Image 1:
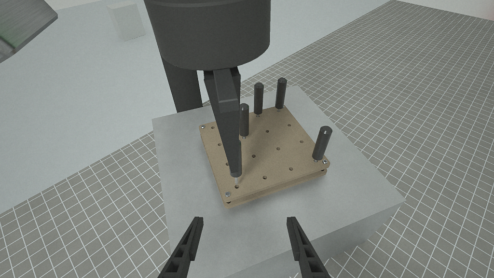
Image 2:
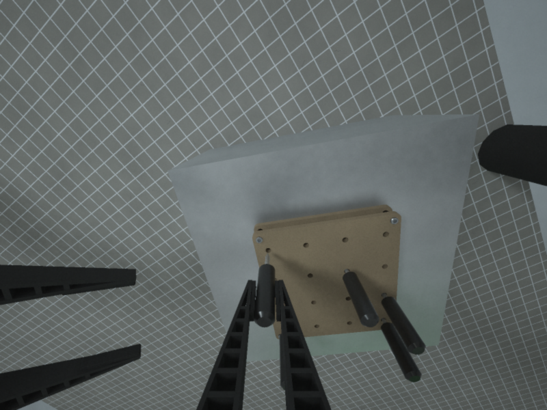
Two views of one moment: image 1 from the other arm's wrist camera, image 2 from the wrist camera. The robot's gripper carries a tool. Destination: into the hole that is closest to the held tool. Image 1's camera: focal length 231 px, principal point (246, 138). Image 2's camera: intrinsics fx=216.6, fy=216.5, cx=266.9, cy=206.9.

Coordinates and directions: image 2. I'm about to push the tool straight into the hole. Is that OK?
Yes. It's lined up and straight, so guide it straight in.
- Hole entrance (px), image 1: (236, 186)
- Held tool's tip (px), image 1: (236, 184)
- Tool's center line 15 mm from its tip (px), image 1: (236, 176)
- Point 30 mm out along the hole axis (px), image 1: (235, 169)
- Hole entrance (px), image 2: (268, 250)
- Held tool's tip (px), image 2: (267, 253)
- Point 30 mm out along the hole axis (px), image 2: (267, 274)
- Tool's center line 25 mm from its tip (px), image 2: (266, 274)
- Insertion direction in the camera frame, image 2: [0.03, -0.39, 0.92]
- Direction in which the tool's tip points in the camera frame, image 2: [0.03, -0.39, 0.92]
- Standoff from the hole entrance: 4 mm
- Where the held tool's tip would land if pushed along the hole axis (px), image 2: (267, 250)
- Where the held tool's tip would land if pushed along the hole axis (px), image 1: (236, 187)
